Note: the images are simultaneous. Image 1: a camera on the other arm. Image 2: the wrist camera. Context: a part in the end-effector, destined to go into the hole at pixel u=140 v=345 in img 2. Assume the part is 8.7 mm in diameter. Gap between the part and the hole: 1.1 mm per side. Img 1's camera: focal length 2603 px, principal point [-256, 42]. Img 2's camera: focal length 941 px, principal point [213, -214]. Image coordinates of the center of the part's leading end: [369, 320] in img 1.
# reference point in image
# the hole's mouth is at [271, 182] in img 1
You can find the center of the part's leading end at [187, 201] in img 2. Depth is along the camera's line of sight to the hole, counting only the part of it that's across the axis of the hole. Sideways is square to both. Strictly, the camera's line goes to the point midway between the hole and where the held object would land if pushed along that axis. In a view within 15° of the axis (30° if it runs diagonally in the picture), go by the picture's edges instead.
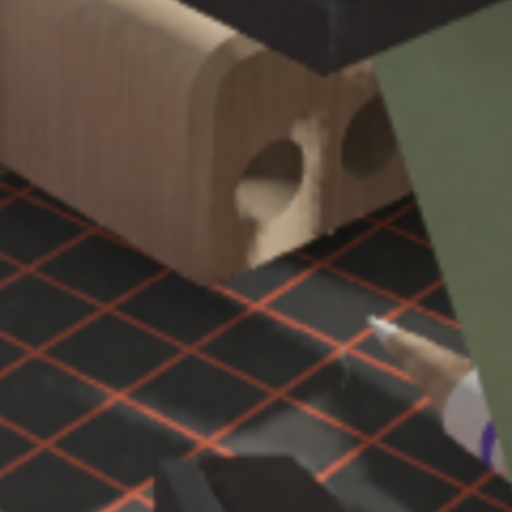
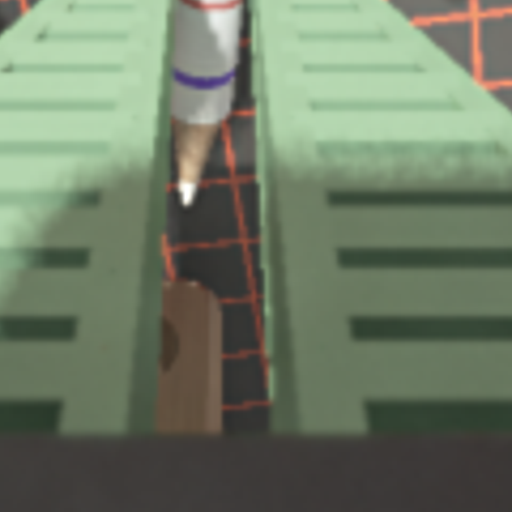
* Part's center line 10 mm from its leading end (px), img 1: [433, 369]
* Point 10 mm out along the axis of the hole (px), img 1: [335, 218]
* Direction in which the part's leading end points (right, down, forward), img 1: [-0.49, -0.43, 0.76]
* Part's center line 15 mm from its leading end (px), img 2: [196, 110]
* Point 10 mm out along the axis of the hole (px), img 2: [138, 293]
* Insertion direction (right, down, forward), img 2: [0.00, 0.93, 0.37]
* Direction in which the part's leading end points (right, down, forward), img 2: [-0.09, 0.94, 0.32]
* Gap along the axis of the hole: 21.7 mm
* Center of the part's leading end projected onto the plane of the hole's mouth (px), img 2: [188, 315]
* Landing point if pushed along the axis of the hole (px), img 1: [226, 236]

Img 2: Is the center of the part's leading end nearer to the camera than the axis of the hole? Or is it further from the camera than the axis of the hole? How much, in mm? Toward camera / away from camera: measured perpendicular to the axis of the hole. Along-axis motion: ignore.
4.2 mm further

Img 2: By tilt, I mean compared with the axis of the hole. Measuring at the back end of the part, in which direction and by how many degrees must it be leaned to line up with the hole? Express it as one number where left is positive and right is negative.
+5°

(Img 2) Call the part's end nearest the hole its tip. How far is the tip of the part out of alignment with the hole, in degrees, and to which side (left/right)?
5 degrees, left
